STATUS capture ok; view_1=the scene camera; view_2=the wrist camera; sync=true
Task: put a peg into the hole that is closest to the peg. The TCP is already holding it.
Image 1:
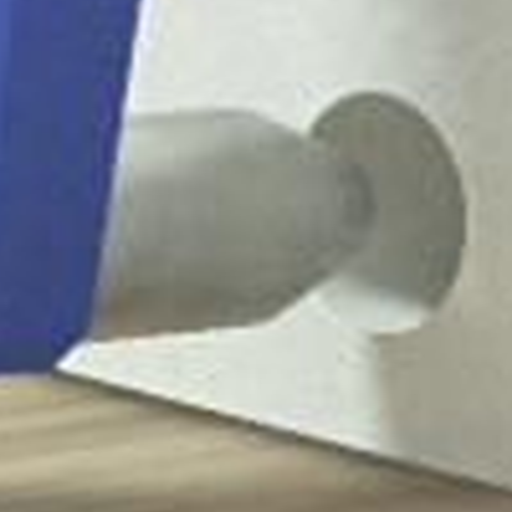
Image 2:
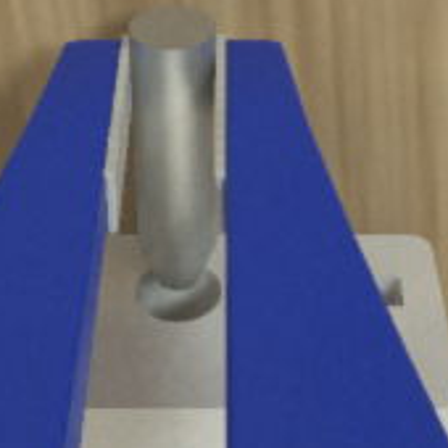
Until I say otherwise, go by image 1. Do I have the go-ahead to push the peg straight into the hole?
Yes. It's lined up and straight, so push it straight in.
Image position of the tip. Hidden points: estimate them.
(330, 207)
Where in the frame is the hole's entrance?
(376, 212)
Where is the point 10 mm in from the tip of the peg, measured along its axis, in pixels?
(178, 222)
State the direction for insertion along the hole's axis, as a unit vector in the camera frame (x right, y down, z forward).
[0.80, -0.01, 0.60]
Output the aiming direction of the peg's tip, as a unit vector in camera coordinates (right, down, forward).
[0.80, -0.01, 0.60]
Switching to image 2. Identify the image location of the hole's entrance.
(178, 291)
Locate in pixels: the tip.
(178, 275)
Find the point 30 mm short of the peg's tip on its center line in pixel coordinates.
(173, 84)
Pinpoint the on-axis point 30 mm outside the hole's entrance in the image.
(174, 104)
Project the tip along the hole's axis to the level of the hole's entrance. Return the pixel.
(178, 293)
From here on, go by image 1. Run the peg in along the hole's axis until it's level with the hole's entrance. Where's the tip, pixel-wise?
(377, 203)
